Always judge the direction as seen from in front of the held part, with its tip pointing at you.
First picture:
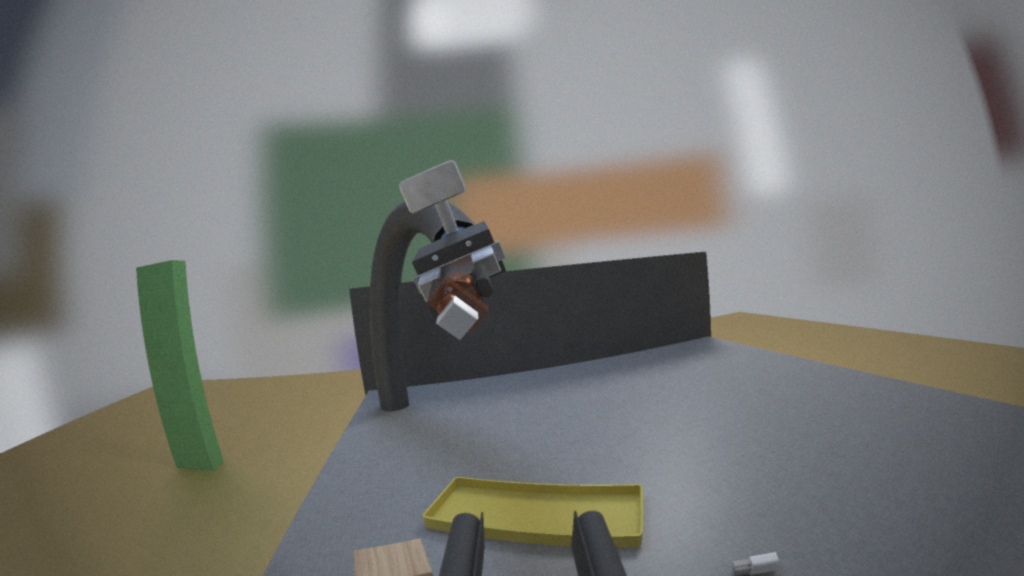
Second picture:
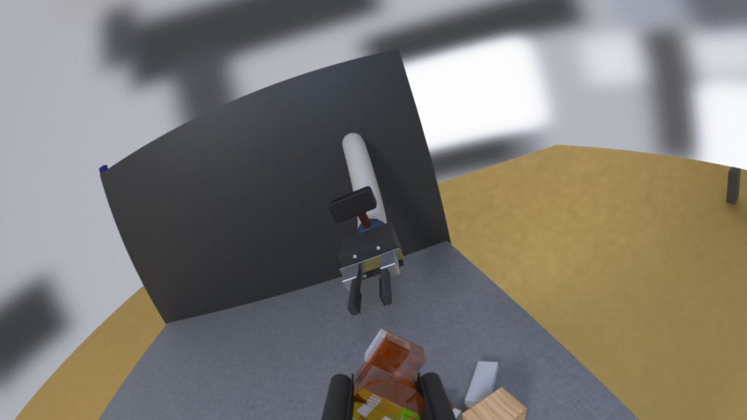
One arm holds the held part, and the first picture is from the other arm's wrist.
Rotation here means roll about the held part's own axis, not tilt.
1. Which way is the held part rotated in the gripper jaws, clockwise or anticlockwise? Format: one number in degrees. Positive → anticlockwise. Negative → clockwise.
29
